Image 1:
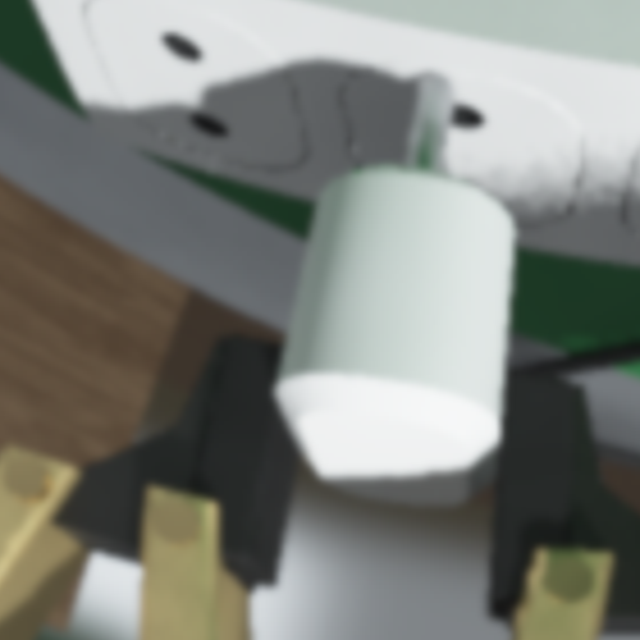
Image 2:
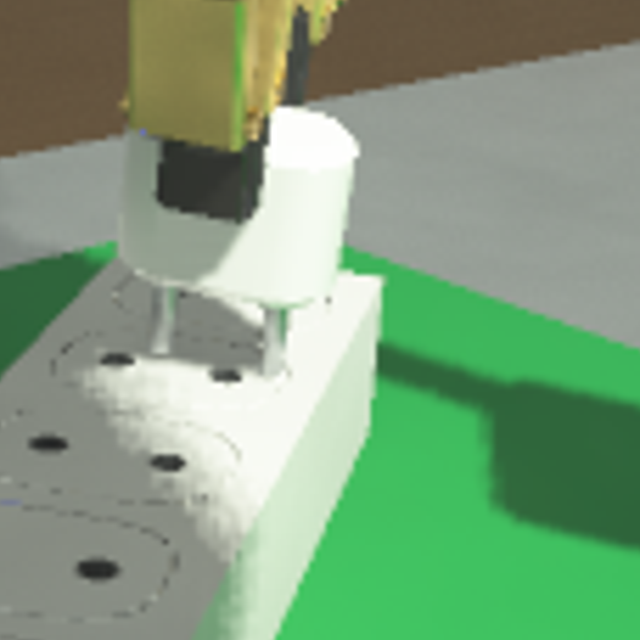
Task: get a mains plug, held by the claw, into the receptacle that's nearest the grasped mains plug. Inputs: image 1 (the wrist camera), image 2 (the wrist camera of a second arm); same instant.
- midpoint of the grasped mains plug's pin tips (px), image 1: (437, 130)
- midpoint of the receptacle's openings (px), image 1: (461, 154)
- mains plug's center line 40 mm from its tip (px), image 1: (394, 429)
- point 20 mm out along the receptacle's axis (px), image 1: (426, 289)
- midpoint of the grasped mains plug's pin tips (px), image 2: (213, 362)
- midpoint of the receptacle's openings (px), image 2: (170, 368)
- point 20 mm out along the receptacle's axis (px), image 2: (177, 255)
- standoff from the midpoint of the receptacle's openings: 1.1 mm
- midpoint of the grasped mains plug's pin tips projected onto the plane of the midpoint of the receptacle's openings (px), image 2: (213, 368)
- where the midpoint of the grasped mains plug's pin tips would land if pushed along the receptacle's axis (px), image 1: (439, 123)
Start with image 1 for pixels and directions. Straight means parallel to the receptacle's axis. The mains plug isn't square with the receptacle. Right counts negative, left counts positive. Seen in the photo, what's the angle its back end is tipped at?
-5°
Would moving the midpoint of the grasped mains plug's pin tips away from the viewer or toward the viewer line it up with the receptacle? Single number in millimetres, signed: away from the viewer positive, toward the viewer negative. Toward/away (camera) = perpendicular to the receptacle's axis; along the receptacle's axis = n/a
+6.3
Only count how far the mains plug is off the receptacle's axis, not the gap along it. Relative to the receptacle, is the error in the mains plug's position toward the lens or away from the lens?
Toward the lens
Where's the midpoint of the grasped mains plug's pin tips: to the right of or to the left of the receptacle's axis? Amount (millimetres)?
left, 3.6 mm
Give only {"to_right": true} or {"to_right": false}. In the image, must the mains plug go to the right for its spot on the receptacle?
{"to_right": true}
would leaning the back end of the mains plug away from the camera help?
yes
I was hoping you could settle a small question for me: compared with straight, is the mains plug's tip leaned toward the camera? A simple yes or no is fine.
No
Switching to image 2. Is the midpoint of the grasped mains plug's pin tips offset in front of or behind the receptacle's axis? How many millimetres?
behind, 1.1 mm
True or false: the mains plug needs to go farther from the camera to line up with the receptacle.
False
